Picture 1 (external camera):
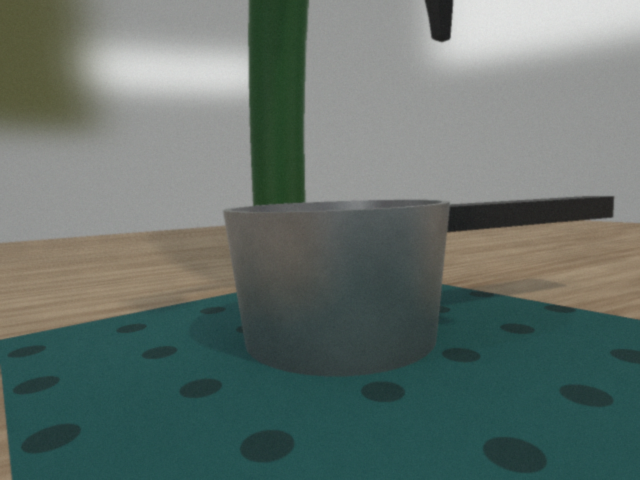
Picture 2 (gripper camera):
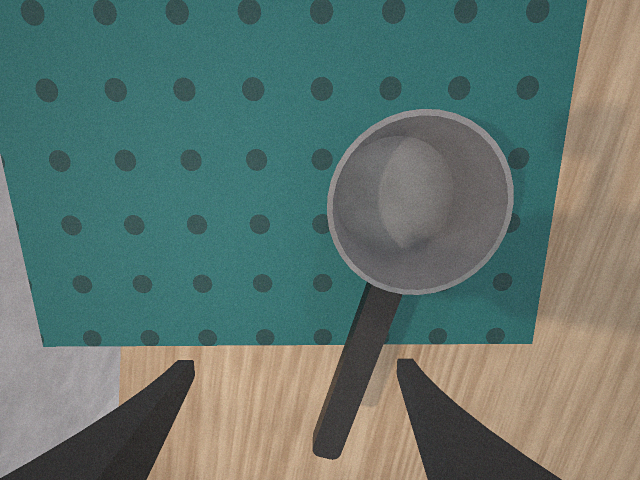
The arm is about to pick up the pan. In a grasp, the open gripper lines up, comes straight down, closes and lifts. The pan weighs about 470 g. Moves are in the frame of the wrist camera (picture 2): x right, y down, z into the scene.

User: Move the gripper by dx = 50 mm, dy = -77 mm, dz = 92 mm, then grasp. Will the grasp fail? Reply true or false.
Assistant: false
